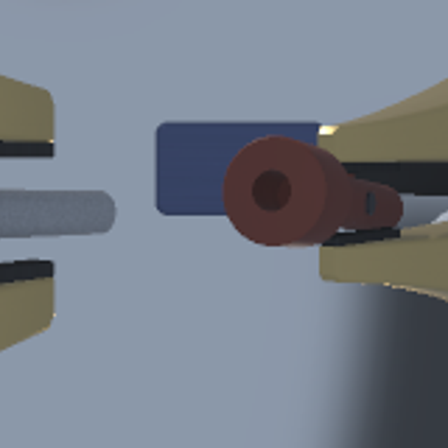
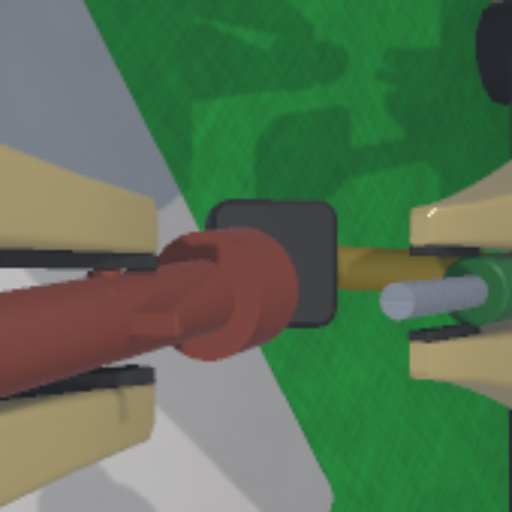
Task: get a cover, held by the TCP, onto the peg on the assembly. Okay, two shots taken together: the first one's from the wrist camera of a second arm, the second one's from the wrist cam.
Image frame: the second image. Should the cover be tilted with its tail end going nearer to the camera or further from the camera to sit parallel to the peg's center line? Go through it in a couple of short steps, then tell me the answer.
If it were straight, the cover would be seen about 36° from end-on
It's seen about 29° from end-on
Its tail end leans 36 - 29 = 7° nearer to the camera, so its leading end points further from the camera
So: Further

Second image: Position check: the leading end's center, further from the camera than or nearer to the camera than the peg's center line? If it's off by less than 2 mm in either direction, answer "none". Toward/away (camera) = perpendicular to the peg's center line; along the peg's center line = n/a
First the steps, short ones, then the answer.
The second image: leading end at [244, 287], peg at [397, 301]
The first image: leading end at [271, 190], peg at [99, 212]
Let g be the gap along the axis, d the offset away from the second image's camera, and s the offset downward in the second image
s ≈ -4.3 mm
In the second image it looks 20.0 mm out along the axis: 0.44 g + 0.9 d + 0.03 s = 20.0
In the first image it looks 25.4 mm out along the axis: 0.69 g + 0.72 d - 0.12 s = 25.4
Solving: g = 26.0 mm, d = 9.7 mm
So: Further

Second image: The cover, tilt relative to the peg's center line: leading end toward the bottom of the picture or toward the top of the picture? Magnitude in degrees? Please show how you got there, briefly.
Leading end at [244, 287]
30 mm back along its center line: [111, 318]
If it were straight, that would be at [84, 299]
The difference has a component of 21.3 px toward the bottom of the picture
At about 9.23 px/mm, that's 21.3 / 9.23 = 2.3 mm
Its tail end leans asin(2.3 / 30) = 4° that way, so its leading end points toward the top of the picture
So: Up, 4 degrees

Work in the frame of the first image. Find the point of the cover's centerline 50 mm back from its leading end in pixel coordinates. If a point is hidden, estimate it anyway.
[376, 207]

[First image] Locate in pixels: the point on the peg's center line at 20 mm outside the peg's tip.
[191, 210]

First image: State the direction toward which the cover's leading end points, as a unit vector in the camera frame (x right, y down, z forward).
[-0.57, -0.09, -0.81]

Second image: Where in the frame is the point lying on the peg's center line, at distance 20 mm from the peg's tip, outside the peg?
[331, 310]

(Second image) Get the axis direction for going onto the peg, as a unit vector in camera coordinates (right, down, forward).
[0.61, -0.03, 0.79]

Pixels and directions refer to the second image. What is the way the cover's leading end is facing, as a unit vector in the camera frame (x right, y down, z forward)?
[0.51, -0.10, 0.86]

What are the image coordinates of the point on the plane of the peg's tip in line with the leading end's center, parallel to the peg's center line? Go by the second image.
[339, 279]

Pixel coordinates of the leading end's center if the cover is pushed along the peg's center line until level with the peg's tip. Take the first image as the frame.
[158, 189]

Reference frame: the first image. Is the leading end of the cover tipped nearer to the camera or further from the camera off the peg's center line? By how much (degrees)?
Nearer, 7 degrees

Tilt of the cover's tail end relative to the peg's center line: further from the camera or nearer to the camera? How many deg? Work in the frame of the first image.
Further, 7 degrees

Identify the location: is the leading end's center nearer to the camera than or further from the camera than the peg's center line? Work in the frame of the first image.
Nearer

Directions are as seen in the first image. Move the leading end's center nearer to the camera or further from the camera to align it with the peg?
Further
